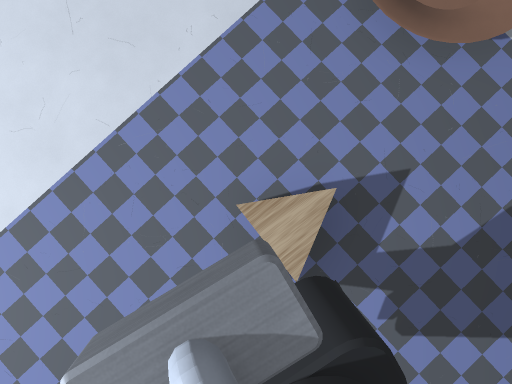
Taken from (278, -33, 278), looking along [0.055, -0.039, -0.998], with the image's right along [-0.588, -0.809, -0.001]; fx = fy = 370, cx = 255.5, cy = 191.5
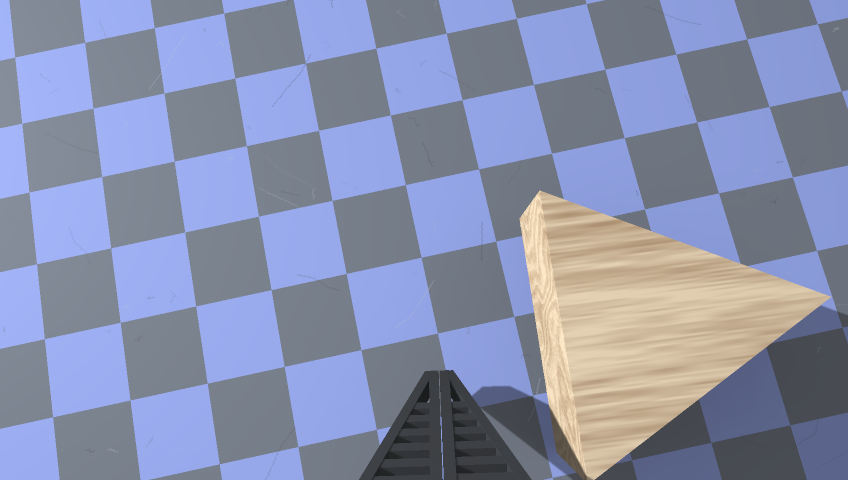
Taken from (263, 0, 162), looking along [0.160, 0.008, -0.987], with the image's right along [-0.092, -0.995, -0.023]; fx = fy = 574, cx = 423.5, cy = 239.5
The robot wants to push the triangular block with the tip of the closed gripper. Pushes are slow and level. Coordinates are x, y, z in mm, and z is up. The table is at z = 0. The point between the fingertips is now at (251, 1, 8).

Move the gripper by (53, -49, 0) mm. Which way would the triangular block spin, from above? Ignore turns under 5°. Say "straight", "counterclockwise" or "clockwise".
clockwise
